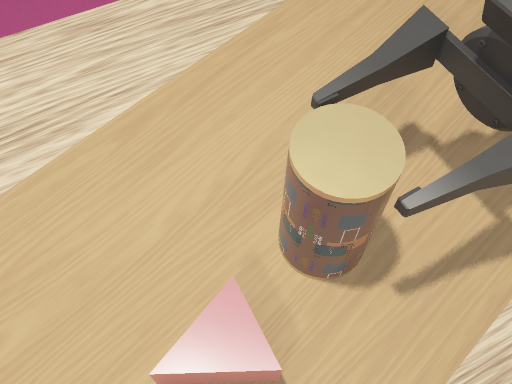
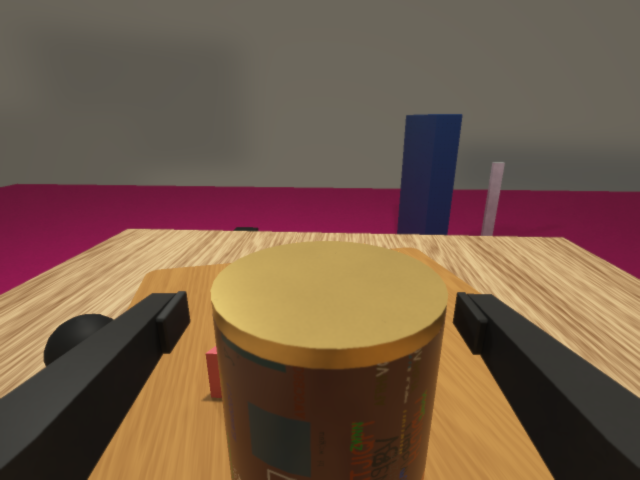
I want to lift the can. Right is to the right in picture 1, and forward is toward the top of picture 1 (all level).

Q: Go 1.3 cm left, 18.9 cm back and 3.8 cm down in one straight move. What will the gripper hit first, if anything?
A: The can
